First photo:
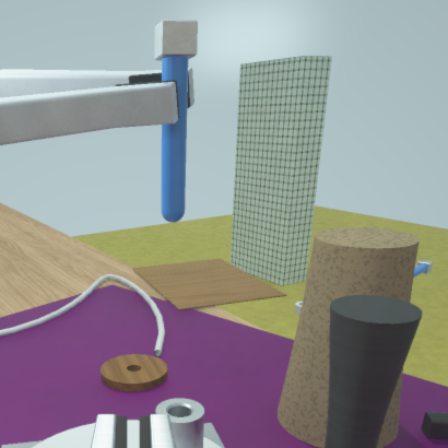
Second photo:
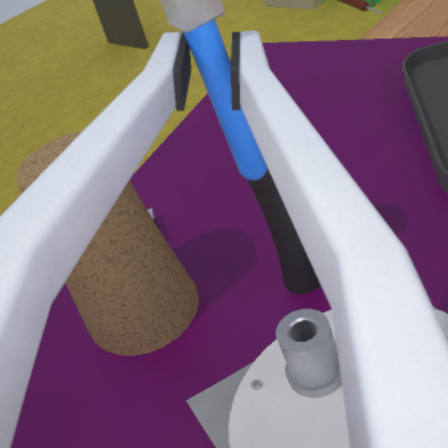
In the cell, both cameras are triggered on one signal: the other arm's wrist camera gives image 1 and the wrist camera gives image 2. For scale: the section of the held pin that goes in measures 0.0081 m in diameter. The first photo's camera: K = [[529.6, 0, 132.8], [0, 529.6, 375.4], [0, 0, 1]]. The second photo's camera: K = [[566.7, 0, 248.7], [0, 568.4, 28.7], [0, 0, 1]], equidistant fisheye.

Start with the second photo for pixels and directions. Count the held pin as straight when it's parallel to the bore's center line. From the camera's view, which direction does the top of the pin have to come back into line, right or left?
Right
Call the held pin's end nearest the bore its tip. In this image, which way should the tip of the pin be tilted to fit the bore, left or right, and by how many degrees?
Left, 3 degrees
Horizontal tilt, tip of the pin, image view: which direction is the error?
Right
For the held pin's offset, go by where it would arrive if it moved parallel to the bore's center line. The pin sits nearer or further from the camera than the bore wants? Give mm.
Nearer, 2.9 mm.
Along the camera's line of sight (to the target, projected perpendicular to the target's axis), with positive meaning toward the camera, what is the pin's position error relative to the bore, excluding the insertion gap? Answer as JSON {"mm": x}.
{"mm": 2.9}
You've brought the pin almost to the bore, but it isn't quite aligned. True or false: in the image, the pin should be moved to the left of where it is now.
True
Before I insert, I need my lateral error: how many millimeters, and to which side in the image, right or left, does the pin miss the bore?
1.3 mm, right
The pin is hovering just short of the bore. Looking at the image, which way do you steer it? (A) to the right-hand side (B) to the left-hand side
B
